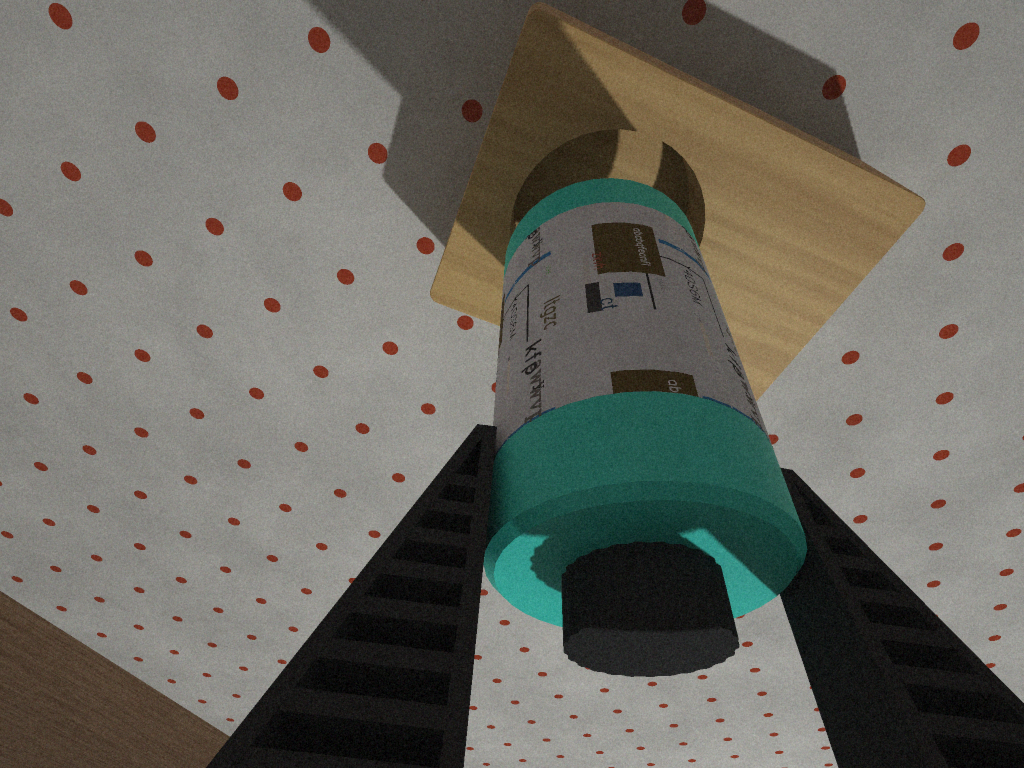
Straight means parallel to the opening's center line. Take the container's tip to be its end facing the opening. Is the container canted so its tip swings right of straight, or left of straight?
Right
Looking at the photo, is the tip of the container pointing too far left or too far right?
It's pointing too far right.
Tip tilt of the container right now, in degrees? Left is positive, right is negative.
-2°
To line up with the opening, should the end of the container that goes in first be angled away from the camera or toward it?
away
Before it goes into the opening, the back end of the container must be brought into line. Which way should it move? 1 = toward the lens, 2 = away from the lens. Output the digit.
1
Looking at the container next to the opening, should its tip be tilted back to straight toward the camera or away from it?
Its tip should be tilted back away from the camera.
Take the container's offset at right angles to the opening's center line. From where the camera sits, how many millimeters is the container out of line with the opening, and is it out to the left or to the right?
4.4 mm, to the left
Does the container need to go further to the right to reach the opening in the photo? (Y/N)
Y
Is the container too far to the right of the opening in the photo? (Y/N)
N
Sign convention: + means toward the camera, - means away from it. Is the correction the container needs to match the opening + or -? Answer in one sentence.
The correction is +.
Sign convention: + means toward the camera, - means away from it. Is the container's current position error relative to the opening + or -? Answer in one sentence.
The error is -.
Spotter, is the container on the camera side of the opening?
No
